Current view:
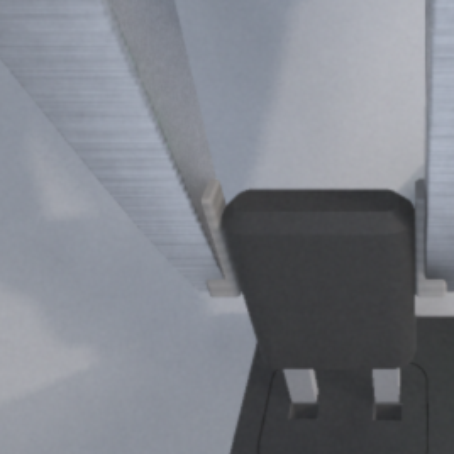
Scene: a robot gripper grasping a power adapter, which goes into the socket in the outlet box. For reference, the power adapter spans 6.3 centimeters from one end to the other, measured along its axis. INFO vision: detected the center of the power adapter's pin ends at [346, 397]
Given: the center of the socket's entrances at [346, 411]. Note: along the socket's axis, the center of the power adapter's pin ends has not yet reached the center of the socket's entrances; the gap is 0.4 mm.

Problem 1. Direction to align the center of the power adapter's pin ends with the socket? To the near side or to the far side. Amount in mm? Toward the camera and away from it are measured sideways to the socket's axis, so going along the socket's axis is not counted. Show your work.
Leading end at [346, 397], socket at [346, 411]
Gap along the axis ≈ 0.4 mm
Pushed straight in, it lands at [346, 398]
Its miss has a component of 12.4 px to the far side
Scale that way ≈ 3.09 px/mm
Offset = 12.4 / 3.09 = 4.0 mm
Answer: near side, 4.0 mm
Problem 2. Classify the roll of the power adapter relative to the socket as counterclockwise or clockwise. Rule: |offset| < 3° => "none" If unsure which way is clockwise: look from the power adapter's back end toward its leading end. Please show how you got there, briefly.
Across its leading end, its midline runs from [293, 397] to [399, 397]
Matched to the socket, that would run from [293, 397] to [399, 397]
So it's rolled about 0°
Answer: none
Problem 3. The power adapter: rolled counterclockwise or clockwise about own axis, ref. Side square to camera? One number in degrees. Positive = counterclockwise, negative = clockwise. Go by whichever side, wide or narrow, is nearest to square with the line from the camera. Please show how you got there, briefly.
Across its leading end, its midline runs from [293, 397] to [399, 397]
Square to the camera, that would run from [293, 406] to [398, 389]
So it's rolled about 12° clockwise
Answer: -12
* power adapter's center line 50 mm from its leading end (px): [324, 252]
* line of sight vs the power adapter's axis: 37°
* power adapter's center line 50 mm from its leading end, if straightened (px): [328, 255]
